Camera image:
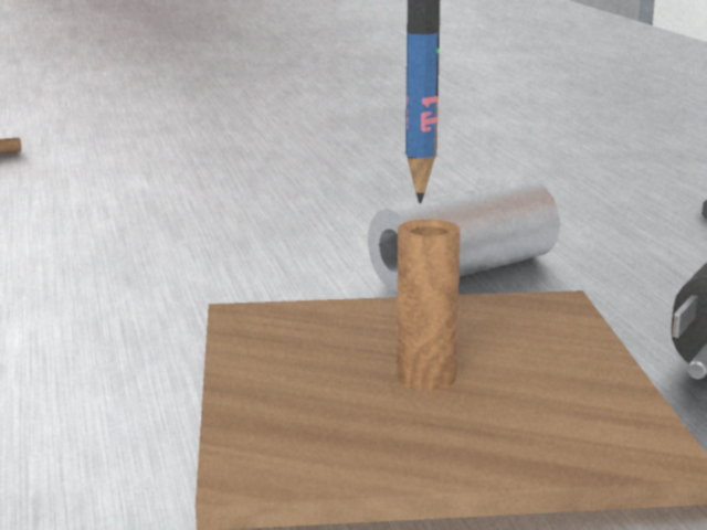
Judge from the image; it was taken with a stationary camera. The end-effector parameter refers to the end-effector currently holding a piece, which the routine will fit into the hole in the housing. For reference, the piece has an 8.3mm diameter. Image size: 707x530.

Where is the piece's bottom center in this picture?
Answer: [420, 203]
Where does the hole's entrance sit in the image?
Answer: [429, 228]
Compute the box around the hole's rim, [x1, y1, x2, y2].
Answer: [410, 222, 448, 234]
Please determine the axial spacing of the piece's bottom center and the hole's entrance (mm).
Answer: 5.6 mm
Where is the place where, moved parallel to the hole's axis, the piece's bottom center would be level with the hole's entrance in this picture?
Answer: [419, 224]
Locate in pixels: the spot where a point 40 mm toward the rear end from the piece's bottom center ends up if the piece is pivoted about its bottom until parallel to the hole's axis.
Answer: [422, 40]
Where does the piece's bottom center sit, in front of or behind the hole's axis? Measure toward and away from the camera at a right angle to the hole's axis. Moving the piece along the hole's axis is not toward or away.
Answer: Behind
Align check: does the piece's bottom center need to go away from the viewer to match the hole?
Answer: No
